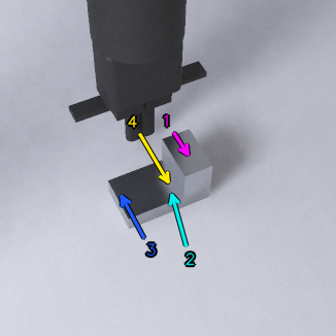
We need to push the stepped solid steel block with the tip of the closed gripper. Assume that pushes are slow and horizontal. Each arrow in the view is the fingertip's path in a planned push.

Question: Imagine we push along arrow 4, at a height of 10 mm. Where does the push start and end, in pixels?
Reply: From (140, 134) to (168, 181)

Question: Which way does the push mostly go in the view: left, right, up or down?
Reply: down

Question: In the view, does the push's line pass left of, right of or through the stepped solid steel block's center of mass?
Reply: Through it

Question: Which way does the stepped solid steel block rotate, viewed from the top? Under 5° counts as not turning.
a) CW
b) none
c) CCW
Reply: b
